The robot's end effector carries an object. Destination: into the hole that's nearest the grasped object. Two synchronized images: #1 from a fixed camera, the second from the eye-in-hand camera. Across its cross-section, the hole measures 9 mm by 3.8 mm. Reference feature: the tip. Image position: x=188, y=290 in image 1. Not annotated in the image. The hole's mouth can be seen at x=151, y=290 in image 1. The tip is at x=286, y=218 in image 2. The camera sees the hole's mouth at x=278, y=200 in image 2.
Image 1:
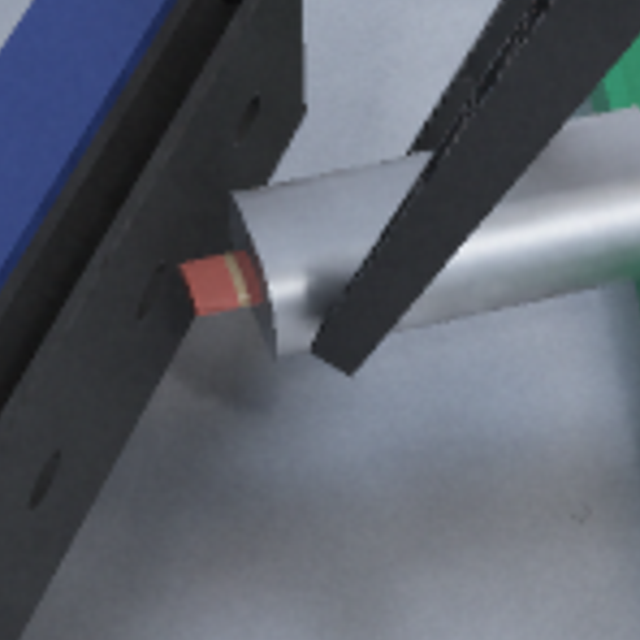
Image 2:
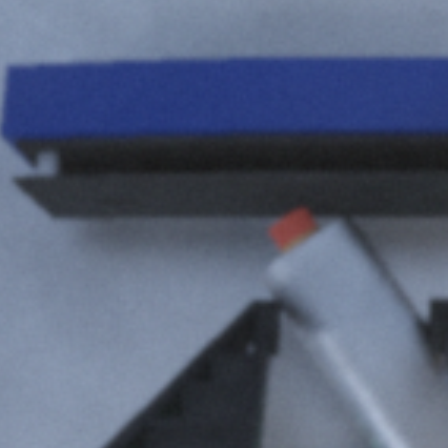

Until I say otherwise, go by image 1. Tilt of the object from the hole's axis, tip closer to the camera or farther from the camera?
closer
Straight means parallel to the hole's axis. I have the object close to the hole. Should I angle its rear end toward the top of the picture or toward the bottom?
Bottom
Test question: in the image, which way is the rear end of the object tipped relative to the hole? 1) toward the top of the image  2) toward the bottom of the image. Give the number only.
1
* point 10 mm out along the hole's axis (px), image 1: x=237, y=307
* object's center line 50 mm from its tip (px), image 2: x=432, y=433
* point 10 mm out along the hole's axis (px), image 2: x=277, y=250
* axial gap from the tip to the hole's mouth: 3.6 mm
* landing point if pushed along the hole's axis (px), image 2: x=286, y=200
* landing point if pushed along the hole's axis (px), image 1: x=157, y=284
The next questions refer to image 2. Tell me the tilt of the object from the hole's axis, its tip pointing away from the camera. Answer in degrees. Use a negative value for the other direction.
+4
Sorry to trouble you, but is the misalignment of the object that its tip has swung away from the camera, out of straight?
Yes
